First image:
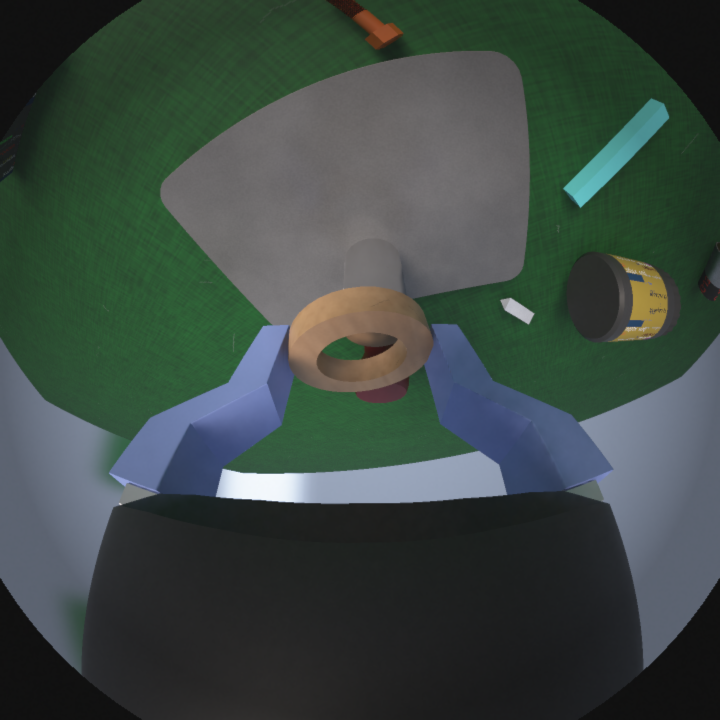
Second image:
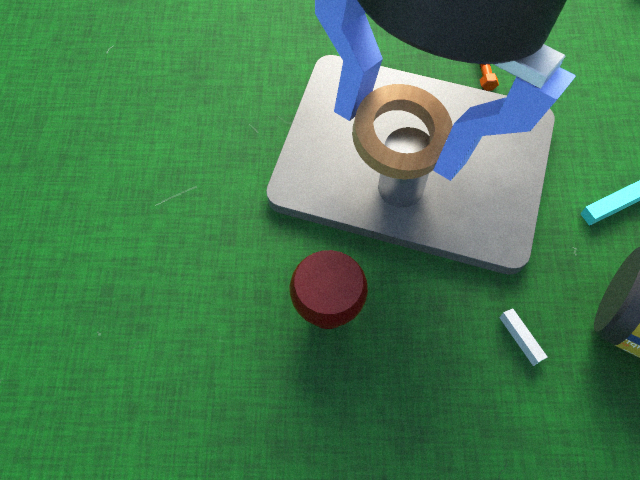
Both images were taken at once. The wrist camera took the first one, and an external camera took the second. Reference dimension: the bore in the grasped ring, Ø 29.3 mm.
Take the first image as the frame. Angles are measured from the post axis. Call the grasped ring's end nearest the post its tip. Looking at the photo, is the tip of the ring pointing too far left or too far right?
It's pointing too far left.
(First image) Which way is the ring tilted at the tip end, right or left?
Left
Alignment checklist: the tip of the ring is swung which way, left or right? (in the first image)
left
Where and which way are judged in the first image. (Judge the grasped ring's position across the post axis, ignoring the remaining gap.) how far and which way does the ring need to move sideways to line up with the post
6.3 mm right
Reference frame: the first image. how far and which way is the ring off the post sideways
6.3 mm left
